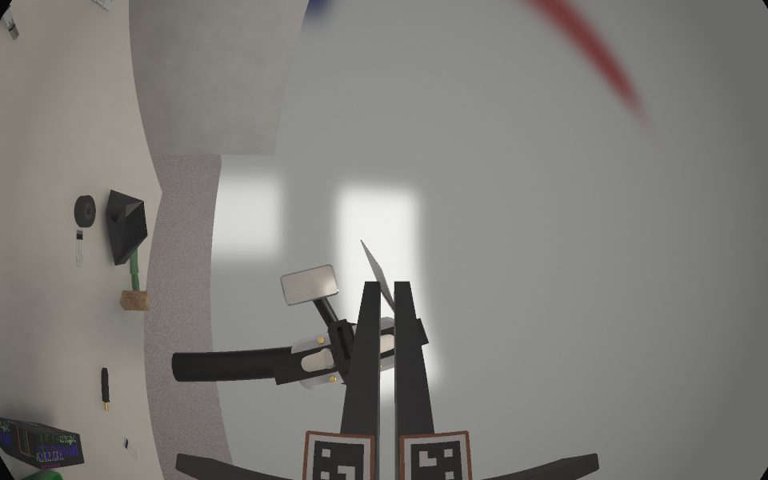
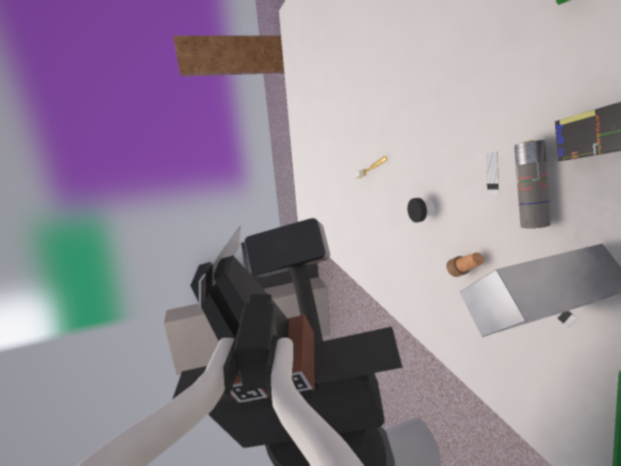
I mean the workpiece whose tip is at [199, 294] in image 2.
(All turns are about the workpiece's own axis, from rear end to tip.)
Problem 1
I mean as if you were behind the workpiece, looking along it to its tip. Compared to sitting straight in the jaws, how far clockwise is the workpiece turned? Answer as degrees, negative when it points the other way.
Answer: -30
